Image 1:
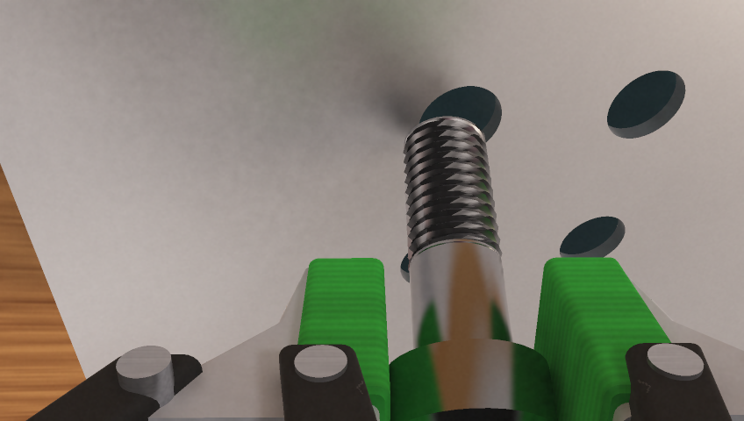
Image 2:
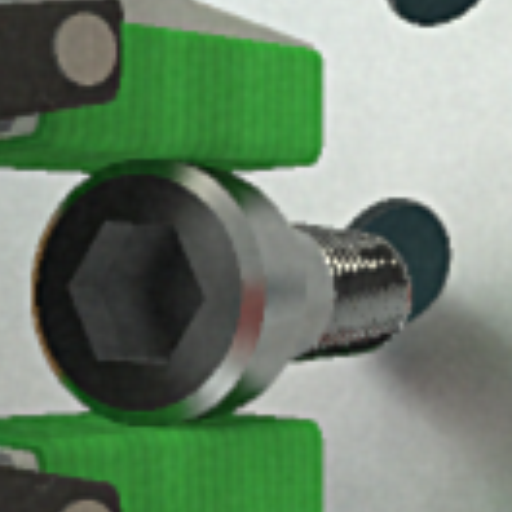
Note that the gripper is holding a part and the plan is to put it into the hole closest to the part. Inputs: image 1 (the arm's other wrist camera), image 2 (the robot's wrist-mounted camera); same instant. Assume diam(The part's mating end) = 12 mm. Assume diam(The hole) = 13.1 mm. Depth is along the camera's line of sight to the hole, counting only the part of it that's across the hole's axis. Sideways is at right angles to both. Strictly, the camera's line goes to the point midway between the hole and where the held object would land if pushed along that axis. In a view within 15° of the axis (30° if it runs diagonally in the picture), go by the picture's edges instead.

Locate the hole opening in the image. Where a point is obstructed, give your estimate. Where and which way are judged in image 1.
(460, 122)
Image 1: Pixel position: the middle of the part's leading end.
(443, 142)
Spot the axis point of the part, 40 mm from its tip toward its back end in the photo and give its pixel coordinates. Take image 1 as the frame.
(469, 413)
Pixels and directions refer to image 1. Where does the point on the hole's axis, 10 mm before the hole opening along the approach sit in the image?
(482, 165)
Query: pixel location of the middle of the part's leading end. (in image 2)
(355, 292)
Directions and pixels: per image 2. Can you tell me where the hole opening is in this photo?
(390, 262)
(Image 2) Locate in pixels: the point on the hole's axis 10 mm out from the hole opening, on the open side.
(342, 236)
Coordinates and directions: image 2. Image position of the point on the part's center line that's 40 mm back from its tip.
(162, 292)
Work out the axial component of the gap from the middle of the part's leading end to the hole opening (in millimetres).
5.0 mm
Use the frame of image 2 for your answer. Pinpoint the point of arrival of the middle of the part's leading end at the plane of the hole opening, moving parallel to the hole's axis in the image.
(379, 303)
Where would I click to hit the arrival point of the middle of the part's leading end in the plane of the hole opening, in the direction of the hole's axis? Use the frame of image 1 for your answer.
(434, 122)
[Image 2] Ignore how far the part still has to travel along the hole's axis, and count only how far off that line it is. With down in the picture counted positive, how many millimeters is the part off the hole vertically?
4.2 mm
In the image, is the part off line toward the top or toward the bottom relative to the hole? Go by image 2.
Toward the bottom
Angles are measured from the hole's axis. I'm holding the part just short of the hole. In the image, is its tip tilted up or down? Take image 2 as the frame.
Up
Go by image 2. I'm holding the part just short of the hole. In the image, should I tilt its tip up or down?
Down
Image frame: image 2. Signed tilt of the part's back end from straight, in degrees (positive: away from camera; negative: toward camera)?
-13°
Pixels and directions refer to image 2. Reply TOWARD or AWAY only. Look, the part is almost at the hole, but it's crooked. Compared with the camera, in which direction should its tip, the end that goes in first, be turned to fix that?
TOWARD
